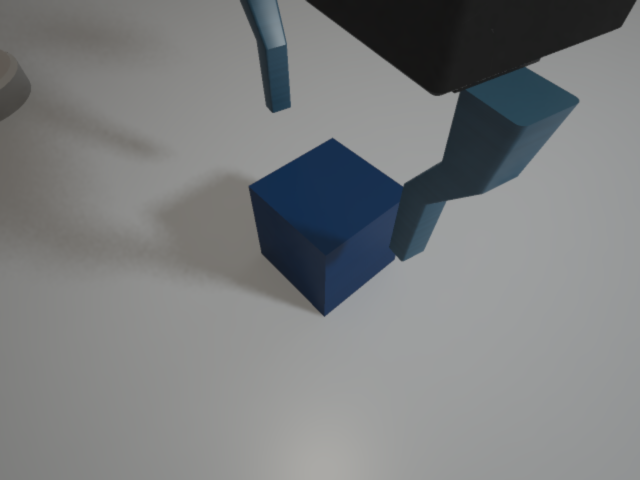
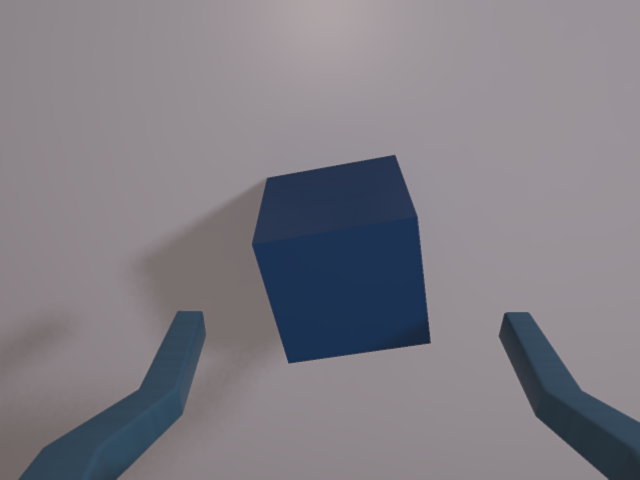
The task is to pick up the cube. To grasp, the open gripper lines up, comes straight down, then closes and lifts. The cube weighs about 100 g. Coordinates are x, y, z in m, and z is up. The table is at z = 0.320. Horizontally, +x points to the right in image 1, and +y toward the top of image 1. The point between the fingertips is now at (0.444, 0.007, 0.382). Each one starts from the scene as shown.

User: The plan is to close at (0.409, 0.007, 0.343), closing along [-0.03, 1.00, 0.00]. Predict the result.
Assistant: It slips out as the fingers close.

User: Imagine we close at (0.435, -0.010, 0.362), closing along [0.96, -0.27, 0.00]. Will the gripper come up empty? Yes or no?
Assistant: Yes

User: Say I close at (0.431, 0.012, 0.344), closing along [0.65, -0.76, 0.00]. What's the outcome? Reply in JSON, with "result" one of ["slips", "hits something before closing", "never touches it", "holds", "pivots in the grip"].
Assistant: {"result": "holds"}

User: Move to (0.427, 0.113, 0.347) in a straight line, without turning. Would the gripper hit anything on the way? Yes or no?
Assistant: Yes

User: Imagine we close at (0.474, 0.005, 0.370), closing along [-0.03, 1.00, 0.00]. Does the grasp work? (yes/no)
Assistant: no

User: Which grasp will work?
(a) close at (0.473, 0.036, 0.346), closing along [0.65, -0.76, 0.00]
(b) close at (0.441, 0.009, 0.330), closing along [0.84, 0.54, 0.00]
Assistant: (b)
